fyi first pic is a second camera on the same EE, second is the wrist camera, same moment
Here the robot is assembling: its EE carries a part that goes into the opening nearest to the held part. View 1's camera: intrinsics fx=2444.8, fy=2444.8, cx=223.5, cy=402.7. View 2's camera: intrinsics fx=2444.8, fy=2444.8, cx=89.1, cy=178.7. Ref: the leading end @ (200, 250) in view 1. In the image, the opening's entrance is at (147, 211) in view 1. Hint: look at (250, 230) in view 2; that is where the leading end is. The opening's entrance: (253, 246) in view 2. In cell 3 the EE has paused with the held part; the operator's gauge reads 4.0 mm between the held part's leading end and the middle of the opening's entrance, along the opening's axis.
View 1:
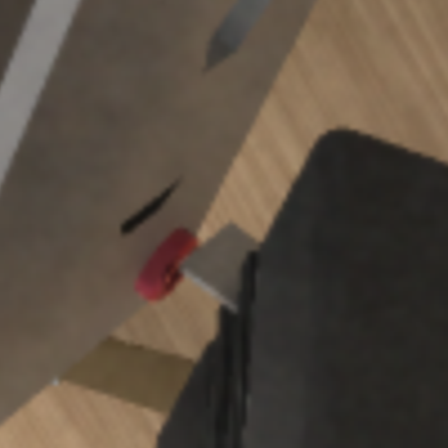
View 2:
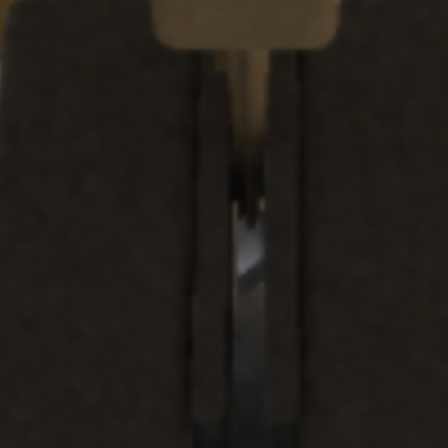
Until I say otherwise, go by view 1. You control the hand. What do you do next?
It's lined up and straight, so slide it straight in.
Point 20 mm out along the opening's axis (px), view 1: (417, 411)
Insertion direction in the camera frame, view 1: [-0.79, -0.59, 0.16]
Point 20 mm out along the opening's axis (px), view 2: (252, 145)
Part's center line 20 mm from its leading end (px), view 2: (248, 124)
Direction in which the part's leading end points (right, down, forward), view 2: [0.07, 0.31, 0.95]
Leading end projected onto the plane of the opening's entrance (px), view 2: (250, 248)
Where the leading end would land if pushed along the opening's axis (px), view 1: (147, 210)
